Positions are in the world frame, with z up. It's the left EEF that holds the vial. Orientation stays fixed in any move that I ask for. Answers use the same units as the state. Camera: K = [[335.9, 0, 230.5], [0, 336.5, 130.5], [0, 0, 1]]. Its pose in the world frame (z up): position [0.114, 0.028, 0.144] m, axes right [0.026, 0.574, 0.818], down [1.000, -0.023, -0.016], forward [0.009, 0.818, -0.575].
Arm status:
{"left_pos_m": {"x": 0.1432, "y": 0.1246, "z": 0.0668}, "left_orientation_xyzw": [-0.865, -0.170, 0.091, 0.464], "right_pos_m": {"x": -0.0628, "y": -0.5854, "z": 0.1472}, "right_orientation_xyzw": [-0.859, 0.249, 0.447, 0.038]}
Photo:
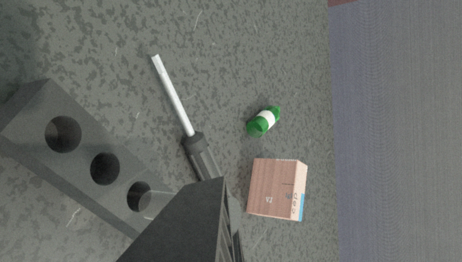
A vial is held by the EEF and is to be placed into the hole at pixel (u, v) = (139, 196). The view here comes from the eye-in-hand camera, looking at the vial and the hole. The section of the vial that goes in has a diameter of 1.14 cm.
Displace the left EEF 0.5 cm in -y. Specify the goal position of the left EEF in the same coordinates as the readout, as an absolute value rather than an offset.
{"x": 0.1432, "y": 0.1196, "z": 0.0668}
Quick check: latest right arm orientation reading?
[-0.859, 0.249, 0.447, 0.038]
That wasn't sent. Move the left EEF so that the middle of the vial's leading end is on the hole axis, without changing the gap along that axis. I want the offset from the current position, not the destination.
{"x": 0.0000, "y": 0.0088, "z": 0.0000}
